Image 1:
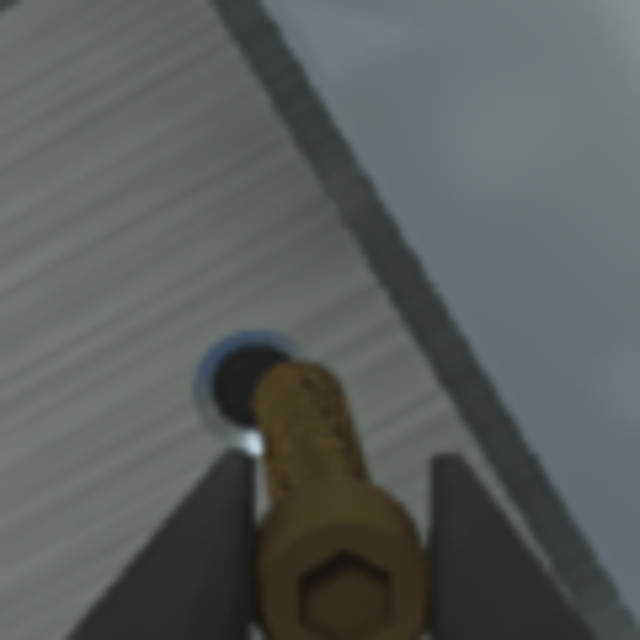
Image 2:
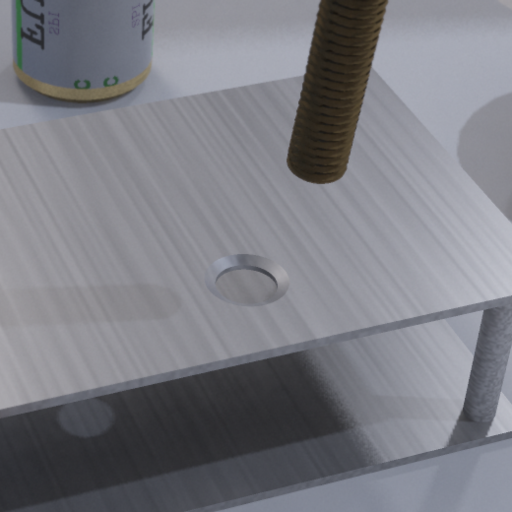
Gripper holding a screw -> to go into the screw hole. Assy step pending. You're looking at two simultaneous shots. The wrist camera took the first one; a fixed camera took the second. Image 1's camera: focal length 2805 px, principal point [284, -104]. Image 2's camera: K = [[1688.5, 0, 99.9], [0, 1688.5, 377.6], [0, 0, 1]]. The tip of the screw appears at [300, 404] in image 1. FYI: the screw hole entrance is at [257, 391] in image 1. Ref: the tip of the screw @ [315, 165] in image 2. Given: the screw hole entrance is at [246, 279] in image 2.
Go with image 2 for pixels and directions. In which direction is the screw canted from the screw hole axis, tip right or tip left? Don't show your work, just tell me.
Left

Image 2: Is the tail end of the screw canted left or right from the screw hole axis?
Right

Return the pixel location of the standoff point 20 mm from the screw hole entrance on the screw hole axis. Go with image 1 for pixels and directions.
[247, 476]

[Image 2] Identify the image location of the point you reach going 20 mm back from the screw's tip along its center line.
[345, 37]

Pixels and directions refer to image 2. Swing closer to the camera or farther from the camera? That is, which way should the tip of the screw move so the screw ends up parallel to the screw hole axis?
Closer

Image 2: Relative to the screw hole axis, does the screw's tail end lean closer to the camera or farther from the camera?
Closer

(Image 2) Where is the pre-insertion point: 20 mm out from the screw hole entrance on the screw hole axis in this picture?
[257, 160]

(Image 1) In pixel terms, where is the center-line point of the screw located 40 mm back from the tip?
[336, 566]

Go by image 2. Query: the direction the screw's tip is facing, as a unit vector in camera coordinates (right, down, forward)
[-0.08, 0.67, 0.73]

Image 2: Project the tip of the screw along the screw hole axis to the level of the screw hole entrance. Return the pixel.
[299, 307]

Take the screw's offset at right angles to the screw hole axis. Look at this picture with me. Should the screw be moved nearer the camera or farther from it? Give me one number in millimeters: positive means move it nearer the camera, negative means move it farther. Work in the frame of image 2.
-5 mm

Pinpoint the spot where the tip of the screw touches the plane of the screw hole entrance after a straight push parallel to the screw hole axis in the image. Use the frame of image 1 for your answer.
[307, 311]

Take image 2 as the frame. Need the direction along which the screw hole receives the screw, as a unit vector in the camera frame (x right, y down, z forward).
[-0.01, 0.75, 0.66]
